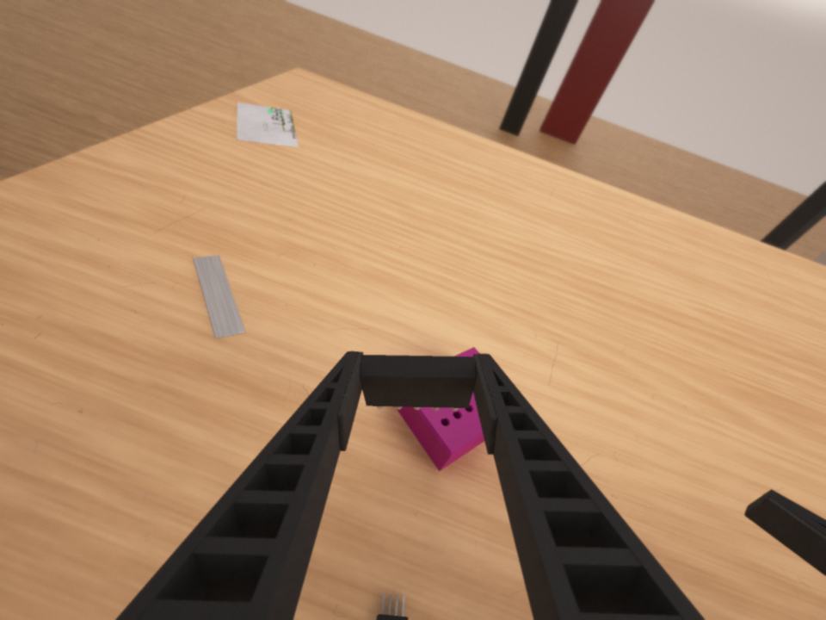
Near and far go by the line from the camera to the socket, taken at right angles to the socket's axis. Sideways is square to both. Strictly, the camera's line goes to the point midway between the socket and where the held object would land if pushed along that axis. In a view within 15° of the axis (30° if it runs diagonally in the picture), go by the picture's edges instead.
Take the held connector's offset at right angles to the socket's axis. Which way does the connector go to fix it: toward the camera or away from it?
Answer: Away from the camera, 27.6 mm.
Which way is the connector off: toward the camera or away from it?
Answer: Toward the camera, 27.6 mm.
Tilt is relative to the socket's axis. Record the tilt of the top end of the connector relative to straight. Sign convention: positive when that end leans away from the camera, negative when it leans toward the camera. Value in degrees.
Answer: -14°
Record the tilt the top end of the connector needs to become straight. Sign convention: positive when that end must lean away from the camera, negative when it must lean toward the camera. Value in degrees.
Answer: 14°
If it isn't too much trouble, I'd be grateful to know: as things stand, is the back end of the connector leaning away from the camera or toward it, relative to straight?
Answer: Toward
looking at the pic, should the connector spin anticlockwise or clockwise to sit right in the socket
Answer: anticlockwise
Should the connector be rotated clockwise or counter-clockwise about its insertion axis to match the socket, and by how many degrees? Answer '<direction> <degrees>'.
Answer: counter-clockwise 36
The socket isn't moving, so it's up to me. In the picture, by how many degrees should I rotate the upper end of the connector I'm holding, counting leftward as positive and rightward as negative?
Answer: -9°
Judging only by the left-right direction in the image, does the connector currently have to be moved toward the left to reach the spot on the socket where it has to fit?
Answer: No
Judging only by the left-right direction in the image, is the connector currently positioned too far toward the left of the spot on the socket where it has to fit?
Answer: Yes
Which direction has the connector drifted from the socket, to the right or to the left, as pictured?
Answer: It has drifted to the left.
